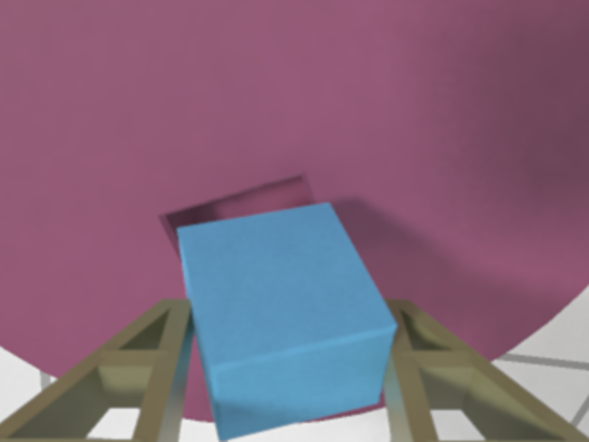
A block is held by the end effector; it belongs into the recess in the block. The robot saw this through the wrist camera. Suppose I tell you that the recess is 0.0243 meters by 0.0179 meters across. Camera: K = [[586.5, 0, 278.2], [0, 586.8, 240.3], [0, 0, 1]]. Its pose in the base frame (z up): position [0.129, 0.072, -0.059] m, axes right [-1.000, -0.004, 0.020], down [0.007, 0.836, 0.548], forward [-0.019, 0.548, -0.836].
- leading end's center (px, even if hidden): x=255, y=253
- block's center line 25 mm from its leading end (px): x=303, y=385
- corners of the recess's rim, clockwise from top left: x=164, y=218, x=301, y=177, x=330, y=262, x=203, y=296
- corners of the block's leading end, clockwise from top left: x=181, y=227, x=323, y=203, x=317, y=274, x=190, y=299
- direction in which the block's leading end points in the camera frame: [-0.27, -0.65, 0.71]
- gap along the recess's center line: 10 mm
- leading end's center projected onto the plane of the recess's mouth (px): x=255, y=220
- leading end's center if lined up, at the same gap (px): x=248, y=275
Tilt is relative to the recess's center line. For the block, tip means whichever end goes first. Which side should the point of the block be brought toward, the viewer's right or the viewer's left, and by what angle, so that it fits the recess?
The viewer's right, 15°
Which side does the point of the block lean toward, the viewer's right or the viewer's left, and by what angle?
The viewer's left, 15°
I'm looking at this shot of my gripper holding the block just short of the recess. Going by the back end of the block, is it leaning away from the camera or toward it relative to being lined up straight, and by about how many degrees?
Away from the camera, 8°
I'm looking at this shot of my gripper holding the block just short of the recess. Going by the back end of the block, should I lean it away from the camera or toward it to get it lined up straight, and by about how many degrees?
Toward the camera, 8°
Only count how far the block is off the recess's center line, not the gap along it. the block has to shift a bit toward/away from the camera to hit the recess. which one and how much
away, 4 mm
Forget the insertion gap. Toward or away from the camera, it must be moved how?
Away from the camera
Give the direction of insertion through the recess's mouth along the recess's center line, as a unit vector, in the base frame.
[0.00, 0.00, -1.00]
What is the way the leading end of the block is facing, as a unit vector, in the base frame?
[0.25, -0.15, -0.96]
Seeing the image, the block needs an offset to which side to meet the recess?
The left
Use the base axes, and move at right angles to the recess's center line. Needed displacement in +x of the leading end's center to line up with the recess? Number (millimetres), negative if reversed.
1
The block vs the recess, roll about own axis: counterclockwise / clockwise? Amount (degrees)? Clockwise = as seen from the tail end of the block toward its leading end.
clockwise, 17°
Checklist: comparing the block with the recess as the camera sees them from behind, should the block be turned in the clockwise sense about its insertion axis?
No
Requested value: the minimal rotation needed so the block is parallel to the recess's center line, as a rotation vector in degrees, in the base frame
[9, 15, 0]
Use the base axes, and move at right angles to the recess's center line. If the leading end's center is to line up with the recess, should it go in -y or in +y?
+y
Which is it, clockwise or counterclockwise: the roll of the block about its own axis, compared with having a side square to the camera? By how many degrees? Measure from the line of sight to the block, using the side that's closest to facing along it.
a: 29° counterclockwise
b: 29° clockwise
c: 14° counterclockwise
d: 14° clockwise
d
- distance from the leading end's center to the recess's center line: 4 mm
